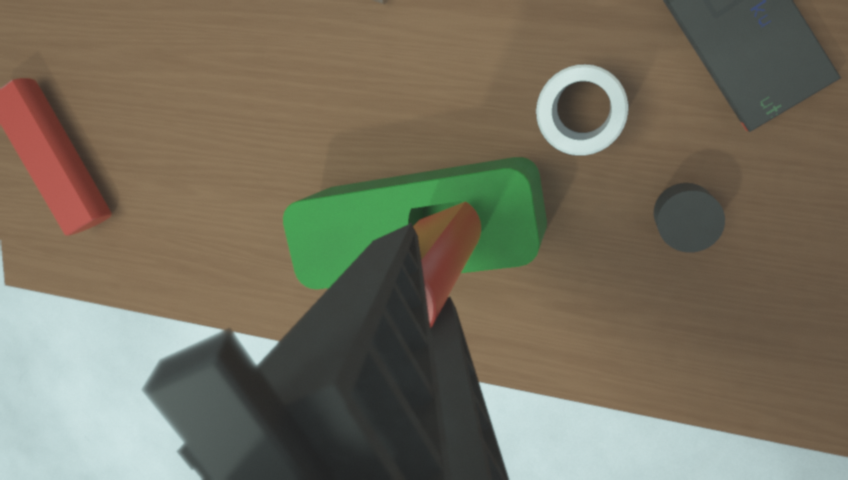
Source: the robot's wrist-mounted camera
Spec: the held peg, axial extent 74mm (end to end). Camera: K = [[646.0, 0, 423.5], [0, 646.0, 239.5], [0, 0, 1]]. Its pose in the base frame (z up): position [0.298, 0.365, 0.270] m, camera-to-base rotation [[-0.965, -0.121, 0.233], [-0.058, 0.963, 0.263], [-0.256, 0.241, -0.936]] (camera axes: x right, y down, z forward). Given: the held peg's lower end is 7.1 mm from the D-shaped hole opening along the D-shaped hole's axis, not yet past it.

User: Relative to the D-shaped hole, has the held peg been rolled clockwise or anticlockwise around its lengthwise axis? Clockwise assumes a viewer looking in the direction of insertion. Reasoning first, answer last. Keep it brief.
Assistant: Across its leading end, its midline runs from (440, 206) to (459, 247)
Matched to the D-shaped hole, that would run from (445, 204) to (454, 248)
So it's rolled about 14° anticlockwise
Answer: Anticlockwise
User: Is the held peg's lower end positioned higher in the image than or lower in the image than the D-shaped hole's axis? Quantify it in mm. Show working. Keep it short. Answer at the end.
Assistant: Leading end at (449, 226), D-shaped hole at (439, 223)
Gap along the axis ≈ 7.1 mm
Pushed straight in, it lands at (454, 222)
Its miss has a component of 1.7 px toward the top of the picture
Scale that way ≈ 2.56 px/mm
Offset = 1.7 / 2.56 = 0.7 mm
Answer: 0.7 mm higher
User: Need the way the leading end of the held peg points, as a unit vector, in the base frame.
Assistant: [0.02, -0.06, -1.00]
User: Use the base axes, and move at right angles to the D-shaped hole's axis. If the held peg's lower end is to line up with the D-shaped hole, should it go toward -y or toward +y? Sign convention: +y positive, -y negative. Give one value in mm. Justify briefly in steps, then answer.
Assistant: Move to the right ≈ -5.8 mm, along [-1.00, -0.06, 0.00]
Move toward the bottom of the picture ≈ 0.7 mm, along [-0.06, 1.00, 0.00]
y: -5.8 × -0.06 + 0.7 × 1.0 = 1.0 mm
Answer: 1.0
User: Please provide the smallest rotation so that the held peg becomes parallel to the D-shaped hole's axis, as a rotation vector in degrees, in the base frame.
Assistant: [3, 1, 0]
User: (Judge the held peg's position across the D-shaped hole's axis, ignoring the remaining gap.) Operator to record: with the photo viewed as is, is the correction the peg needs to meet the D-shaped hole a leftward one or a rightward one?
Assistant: Leftward
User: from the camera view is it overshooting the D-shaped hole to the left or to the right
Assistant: to the right
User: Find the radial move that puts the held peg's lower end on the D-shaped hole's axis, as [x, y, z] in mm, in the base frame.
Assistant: [5.7, 1.0, 0.0]
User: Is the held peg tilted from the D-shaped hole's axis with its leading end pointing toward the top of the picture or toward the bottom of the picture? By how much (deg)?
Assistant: 3 degrees up
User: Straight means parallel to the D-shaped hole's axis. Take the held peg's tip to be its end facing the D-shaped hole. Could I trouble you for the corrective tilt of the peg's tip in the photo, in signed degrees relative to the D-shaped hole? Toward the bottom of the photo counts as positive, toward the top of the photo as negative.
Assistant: +3°
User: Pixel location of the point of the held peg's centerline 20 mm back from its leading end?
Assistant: (437, 243)
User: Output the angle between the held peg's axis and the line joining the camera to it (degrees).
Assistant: 20
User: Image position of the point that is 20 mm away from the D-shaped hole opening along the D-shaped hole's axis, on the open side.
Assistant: (426, 235)
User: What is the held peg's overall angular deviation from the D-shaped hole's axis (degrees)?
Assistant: 3
